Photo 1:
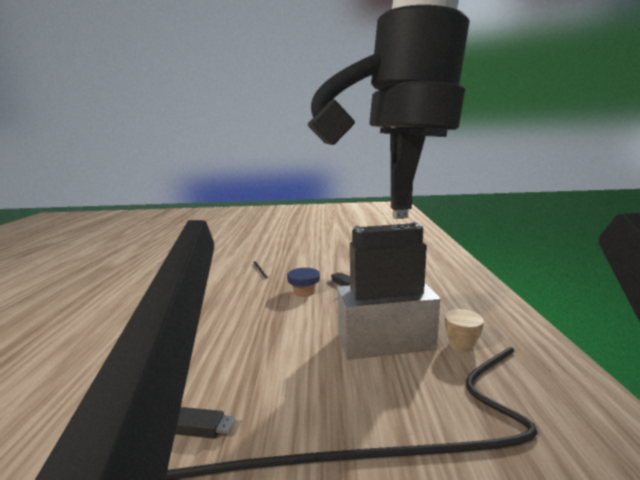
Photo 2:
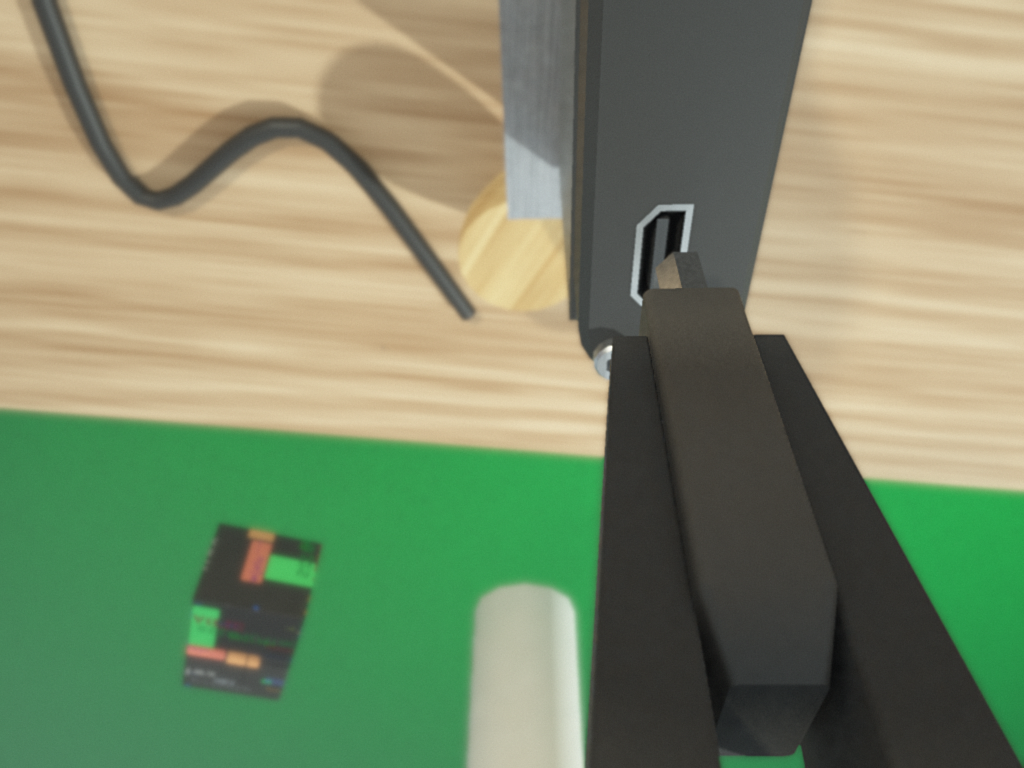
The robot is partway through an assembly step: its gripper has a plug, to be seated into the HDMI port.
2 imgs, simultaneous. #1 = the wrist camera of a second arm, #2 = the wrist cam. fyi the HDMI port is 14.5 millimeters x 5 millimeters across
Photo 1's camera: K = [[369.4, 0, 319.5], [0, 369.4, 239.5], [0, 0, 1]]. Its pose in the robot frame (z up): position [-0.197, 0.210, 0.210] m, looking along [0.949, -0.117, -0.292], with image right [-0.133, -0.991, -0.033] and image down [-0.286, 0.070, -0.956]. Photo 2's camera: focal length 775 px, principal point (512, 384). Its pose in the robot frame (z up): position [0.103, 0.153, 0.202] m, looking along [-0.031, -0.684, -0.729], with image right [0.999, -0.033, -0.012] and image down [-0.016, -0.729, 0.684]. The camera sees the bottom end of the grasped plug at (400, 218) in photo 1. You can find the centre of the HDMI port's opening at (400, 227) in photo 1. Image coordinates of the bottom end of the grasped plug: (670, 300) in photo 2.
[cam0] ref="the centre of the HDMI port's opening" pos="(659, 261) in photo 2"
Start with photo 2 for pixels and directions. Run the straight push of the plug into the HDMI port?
Yes. It's lined up and straight, so guide it straight in.
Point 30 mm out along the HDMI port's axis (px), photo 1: (401, 194)
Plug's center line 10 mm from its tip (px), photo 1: (401, 207)
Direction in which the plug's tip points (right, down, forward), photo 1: [0.04, 0.95, 0.30]
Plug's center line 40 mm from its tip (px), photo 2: (736, 599)
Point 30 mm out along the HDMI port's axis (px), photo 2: (698, 434)
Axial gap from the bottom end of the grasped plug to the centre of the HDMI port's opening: 8 mm
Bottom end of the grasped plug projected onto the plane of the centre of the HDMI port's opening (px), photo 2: (661, 260)
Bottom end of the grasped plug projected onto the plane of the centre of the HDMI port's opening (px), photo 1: (400, 227)
